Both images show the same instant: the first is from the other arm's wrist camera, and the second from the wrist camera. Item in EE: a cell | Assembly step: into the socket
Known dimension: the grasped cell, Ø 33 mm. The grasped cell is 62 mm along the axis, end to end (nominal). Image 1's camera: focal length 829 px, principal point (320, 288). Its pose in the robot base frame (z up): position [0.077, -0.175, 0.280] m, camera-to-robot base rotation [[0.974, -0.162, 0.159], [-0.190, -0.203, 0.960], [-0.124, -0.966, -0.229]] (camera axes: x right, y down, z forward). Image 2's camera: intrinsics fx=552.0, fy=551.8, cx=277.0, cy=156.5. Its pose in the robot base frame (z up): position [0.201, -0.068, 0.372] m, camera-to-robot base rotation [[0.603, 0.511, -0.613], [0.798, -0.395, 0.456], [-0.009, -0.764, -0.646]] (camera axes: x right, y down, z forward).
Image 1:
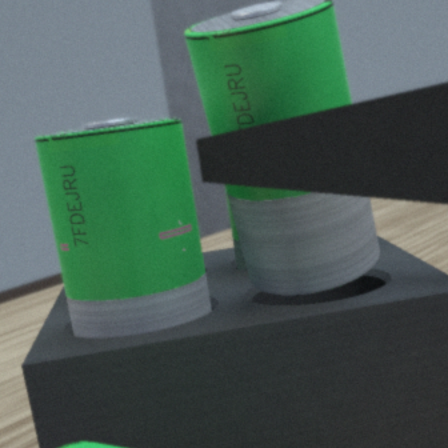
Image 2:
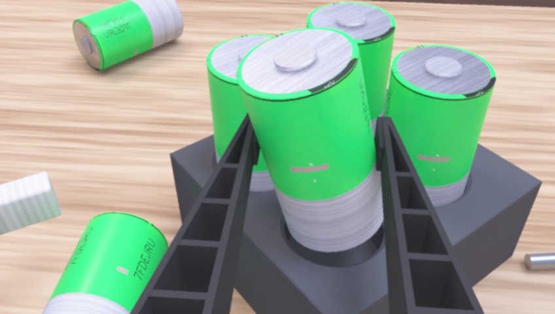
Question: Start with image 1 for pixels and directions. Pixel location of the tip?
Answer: (314, 264)

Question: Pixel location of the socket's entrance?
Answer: (318, 285)

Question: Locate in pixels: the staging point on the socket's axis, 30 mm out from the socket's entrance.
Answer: (302, 165)

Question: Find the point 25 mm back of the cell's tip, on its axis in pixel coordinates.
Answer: (293, 170)

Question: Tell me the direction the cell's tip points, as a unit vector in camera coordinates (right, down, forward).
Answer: [0.20, 0.88, 0.43]

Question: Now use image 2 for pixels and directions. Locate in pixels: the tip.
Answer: (335, 213)

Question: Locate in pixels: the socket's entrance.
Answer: (334, 224)

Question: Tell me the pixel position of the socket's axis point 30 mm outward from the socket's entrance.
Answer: (339, 156)

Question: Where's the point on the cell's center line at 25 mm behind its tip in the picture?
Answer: (321, 158)

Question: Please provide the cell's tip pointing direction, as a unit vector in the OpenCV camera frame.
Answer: [0.24, 0.73, 0.64]

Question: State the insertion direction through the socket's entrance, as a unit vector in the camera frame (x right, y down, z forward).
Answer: [0.01, 0.76, 0.65]

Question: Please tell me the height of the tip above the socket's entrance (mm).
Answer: 5.2

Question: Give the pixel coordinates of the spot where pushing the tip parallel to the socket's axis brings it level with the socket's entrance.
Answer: (334, 223)

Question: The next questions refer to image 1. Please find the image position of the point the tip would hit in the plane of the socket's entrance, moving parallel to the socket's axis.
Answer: (317, 284)

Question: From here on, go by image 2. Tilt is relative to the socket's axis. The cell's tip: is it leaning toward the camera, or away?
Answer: away

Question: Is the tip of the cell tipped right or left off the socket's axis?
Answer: Right

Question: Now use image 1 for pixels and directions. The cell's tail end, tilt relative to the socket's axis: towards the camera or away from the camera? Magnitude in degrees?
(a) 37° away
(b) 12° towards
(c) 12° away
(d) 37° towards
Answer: b
